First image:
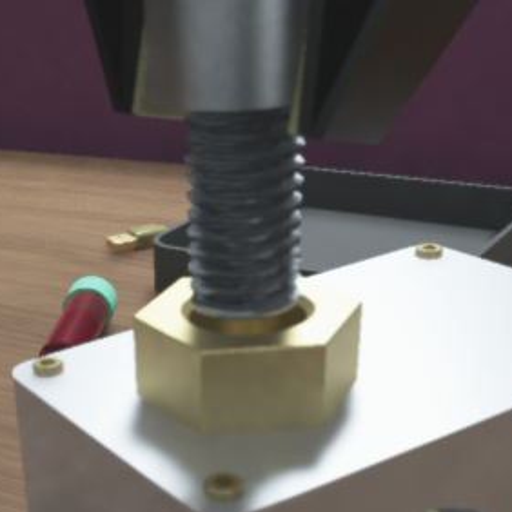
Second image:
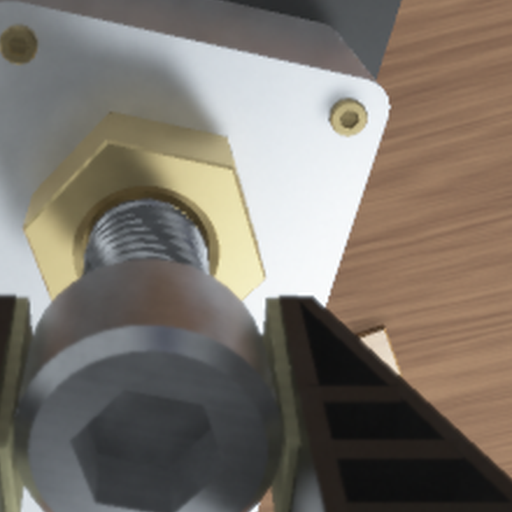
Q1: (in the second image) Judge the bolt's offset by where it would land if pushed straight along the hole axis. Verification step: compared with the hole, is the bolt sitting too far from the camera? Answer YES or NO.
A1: NO

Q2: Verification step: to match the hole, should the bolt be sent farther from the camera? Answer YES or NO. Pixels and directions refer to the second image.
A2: YES

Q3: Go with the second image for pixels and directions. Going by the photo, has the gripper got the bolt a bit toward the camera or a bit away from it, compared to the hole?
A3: A bit toward the camera, 0.9 mm.
